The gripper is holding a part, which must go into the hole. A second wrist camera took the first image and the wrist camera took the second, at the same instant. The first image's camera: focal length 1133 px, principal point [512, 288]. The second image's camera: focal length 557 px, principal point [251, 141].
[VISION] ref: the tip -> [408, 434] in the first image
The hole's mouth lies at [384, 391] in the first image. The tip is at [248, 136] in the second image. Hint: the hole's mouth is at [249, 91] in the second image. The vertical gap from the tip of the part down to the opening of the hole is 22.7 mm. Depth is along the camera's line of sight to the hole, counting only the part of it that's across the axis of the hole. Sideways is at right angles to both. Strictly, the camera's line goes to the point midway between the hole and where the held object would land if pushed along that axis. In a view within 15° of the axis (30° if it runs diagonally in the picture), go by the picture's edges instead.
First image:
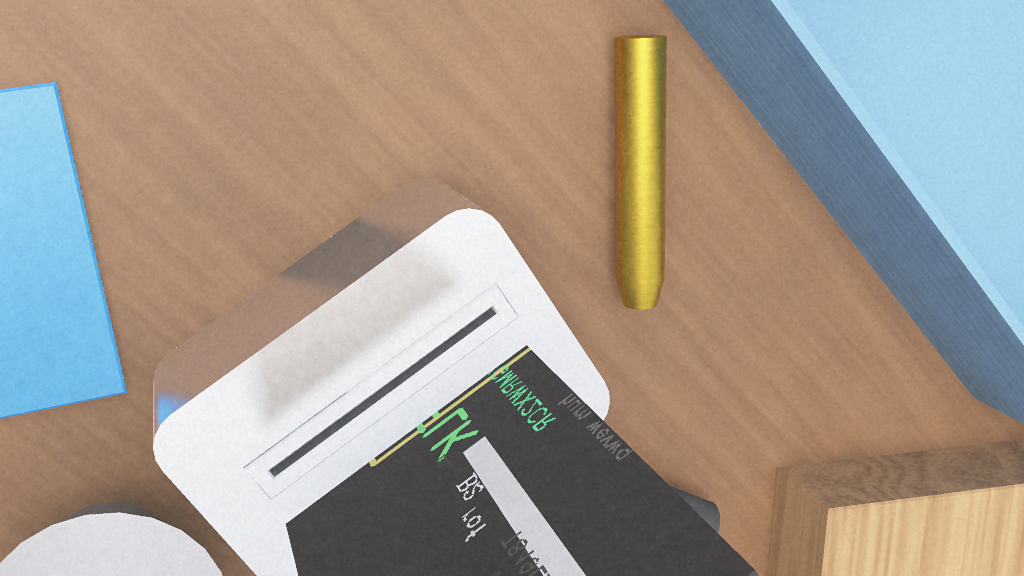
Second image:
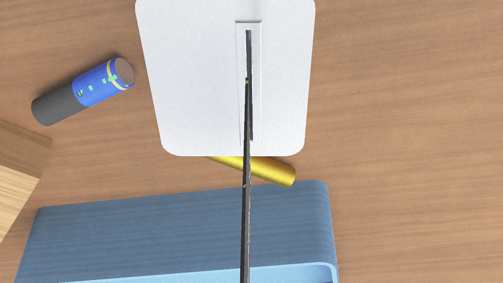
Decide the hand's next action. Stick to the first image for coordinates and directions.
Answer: It's lined up and straight, so push it straight in.
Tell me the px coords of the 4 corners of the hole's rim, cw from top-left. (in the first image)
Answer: [271, 469], [490, 308], [495, 315], [277, 476]
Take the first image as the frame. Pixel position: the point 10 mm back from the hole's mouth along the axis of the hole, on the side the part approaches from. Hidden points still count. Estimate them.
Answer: [394, 409]
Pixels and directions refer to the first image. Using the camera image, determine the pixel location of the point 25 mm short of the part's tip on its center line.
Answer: [440, 492]
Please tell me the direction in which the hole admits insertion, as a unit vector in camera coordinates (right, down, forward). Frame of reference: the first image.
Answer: [-0.29, -0.25, 0.92]
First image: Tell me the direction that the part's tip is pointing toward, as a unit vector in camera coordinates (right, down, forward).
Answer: [-0.29, -0.25, 0.92]
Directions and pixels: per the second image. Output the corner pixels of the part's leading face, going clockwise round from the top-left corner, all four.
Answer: [245, 80], [248, 80], [250, 182], [248, 182]
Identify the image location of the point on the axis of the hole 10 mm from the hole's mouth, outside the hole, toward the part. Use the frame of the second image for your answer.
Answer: [249, 110]
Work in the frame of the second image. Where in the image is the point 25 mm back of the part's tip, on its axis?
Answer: [247, 194]
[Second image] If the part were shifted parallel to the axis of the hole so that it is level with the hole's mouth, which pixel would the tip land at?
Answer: [249, 91]
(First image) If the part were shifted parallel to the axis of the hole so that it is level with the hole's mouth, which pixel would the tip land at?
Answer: [384, 392]
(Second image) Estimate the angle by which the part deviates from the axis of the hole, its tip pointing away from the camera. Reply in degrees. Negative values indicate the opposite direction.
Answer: 0
